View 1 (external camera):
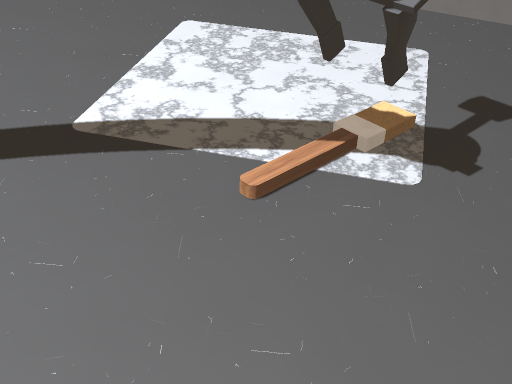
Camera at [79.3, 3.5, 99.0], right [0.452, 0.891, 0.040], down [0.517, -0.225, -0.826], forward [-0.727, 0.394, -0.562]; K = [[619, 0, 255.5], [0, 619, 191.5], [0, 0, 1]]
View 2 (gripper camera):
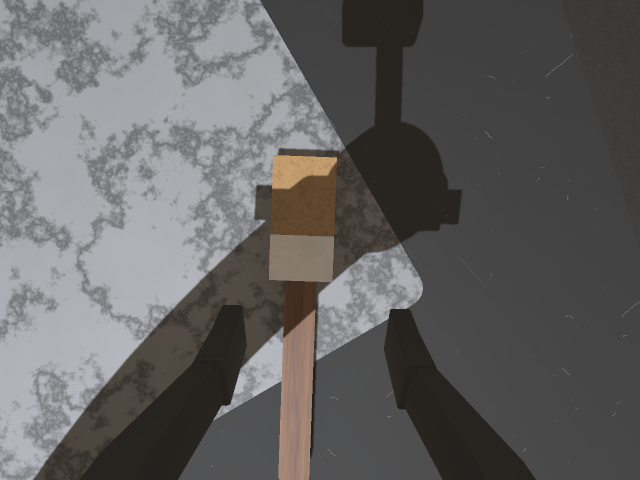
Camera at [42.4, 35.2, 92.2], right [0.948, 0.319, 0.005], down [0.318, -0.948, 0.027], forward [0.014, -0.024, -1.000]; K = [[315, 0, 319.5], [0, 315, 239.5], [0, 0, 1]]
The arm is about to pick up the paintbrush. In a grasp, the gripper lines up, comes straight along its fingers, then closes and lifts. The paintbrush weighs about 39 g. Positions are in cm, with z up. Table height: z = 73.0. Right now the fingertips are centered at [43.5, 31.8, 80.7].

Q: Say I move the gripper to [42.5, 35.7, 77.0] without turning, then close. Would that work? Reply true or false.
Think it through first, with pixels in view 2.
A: Open fingertips: [268, 220] and [376, 223]
Their height above the table: 4.0 cm
Way in: clear.
Between the pads: nothing. They close 2.7 cm short of it.
Answer: false

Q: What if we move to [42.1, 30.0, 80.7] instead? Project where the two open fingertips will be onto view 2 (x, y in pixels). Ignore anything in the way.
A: [194, 361] and [335, 364]

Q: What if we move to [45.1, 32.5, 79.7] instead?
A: [293, 316] and [423, 319]

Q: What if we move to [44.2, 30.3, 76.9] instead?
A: [266, 337] and [372, 339]
